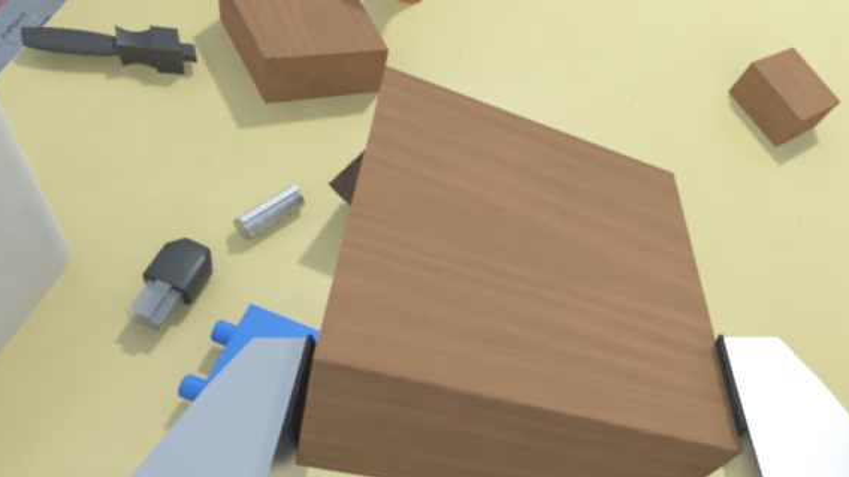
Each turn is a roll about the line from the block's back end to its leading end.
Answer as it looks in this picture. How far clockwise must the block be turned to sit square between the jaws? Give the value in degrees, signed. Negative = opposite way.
-21

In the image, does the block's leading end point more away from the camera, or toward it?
away

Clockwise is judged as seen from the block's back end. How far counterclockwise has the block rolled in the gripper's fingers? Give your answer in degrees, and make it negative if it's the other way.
-21

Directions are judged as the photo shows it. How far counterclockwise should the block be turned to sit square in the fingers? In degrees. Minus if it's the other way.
21
